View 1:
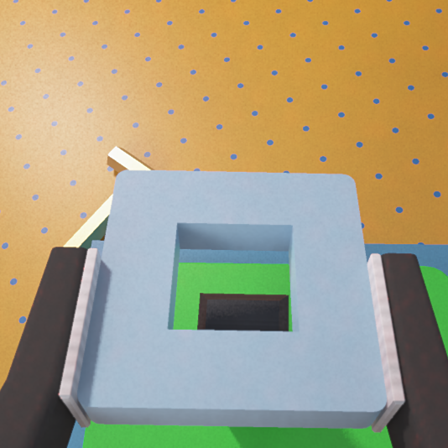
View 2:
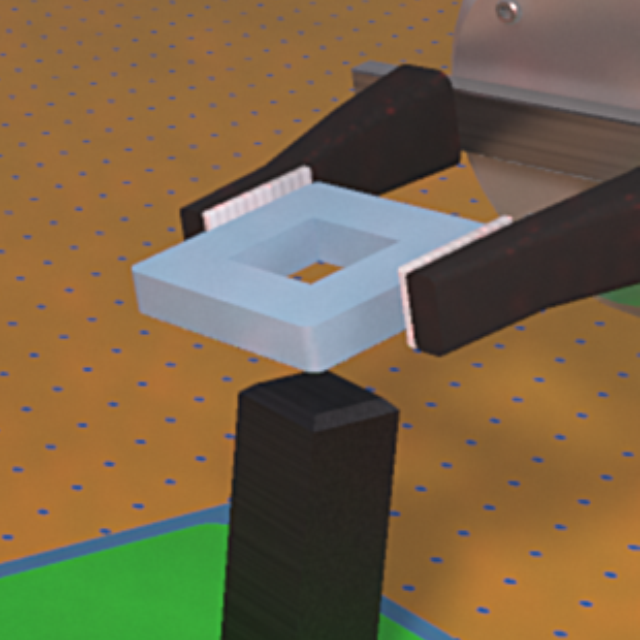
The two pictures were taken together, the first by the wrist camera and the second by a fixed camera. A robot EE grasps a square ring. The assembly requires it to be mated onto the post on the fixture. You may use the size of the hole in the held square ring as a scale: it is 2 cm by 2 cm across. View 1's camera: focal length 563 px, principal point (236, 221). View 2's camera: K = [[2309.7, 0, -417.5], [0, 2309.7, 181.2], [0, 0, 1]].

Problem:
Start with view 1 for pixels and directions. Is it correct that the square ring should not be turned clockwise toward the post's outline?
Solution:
No

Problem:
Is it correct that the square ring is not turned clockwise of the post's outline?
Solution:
Yes

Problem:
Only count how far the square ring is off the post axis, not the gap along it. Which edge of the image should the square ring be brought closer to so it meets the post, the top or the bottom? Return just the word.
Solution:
bottom

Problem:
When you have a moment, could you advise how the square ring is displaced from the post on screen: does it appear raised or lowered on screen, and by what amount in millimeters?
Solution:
Raised, 2.1 mm

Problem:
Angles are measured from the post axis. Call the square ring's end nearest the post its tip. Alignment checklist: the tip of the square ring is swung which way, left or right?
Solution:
left

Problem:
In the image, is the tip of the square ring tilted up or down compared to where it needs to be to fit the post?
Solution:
down
